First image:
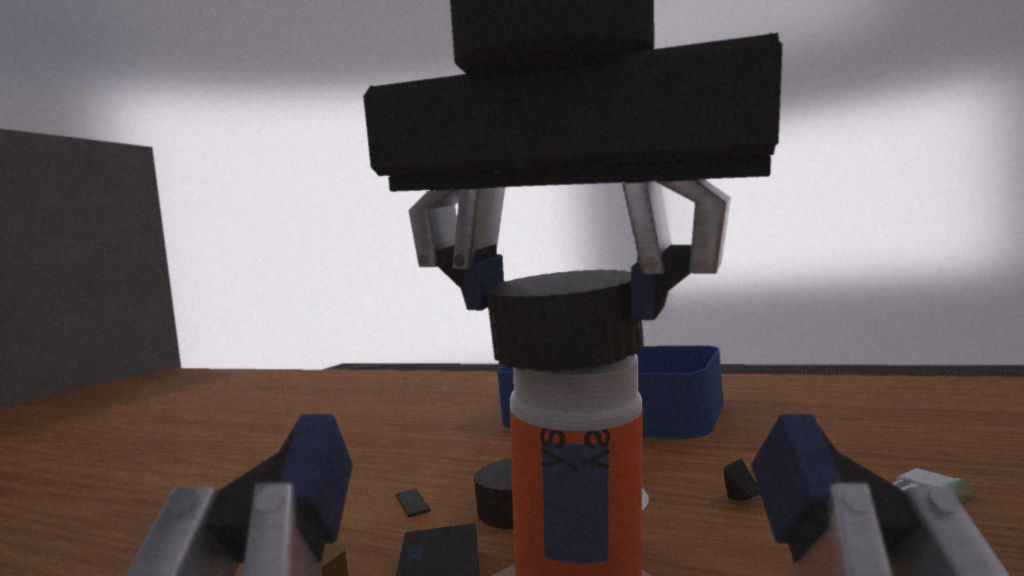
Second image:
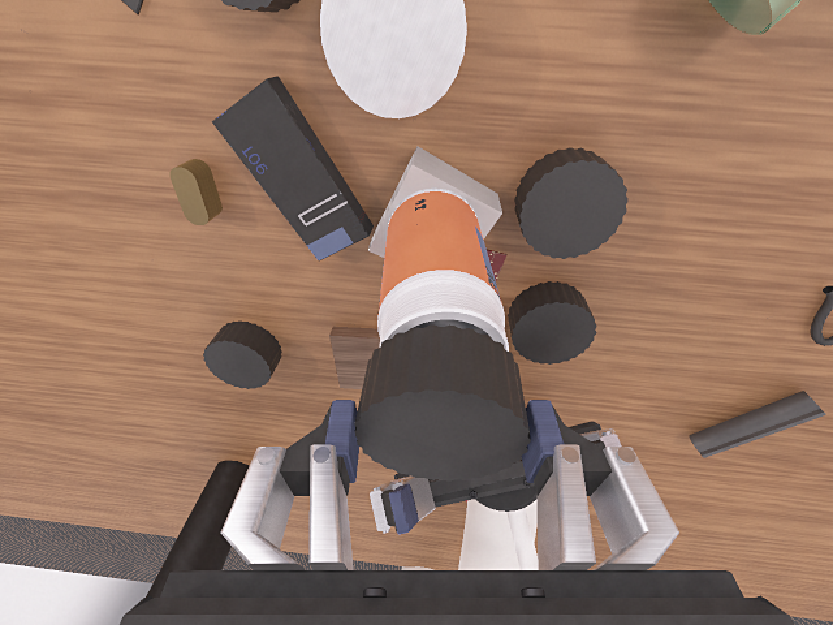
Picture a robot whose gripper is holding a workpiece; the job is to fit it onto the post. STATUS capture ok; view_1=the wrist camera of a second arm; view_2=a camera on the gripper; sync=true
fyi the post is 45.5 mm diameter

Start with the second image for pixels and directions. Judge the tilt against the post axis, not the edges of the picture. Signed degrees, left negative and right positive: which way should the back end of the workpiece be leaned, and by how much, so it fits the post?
+4.5°
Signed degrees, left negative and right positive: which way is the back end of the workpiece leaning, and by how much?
-4.5°
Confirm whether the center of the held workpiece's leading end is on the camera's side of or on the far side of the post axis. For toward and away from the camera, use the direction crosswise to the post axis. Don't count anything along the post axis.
far side
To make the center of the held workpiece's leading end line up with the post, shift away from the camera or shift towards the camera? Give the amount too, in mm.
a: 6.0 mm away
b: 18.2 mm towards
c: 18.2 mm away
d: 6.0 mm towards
d
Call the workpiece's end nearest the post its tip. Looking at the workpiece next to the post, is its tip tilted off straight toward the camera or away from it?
Its tip is tilted off toward the camera.
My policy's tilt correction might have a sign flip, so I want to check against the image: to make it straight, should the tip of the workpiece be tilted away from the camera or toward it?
The tip should be tilted away from the camera.
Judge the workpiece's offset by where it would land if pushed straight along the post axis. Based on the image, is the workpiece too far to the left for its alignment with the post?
Yes
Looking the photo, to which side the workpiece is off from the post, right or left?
Left
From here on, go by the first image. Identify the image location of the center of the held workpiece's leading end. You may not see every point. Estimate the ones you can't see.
(567, 348)
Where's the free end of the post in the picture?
(574, 353)
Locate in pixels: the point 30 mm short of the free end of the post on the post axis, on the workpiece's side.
(573, 273)
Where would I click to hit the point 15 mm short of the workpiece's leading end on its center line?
(563, 307)
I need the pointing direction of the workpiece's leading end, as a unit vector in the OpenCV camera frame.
[0.11, 0.98, 0.15]
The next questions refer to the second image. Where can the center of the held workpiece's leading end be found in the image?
(441, 379)
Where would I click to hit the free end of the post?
(443, 359)
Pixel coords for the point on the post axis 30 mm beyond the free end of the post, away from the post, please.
(450, 436)
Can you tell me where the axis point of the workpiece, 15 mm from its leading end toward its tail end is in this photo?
(440, 416)
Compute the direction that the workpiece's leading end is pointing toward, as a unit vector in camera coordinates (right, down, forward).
[0.08, -0.68, 0.73]
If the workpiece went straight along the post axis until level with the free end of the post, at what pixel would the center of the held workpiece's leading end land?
(441, 371)
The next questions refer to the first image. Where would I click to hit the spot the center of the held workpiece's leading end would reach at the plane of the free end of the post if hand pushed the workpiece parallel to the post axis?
(567, 358)
